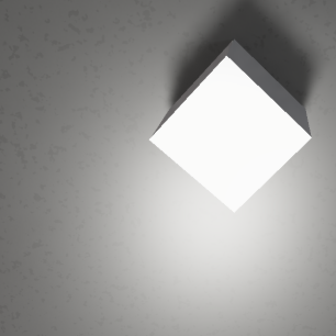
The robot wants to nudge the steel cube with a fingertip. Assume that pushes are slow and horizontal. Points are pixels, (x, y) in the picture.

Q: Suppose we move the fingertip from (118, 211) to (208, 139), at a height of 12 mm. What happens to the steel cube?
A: It slides along with almost no turn.

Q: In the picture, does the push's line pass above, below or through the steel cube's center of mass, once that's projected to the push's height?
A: Through it

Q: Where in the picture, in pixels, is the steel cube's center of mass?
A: (234, 123)

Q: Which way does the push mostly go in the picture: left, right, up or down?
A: right
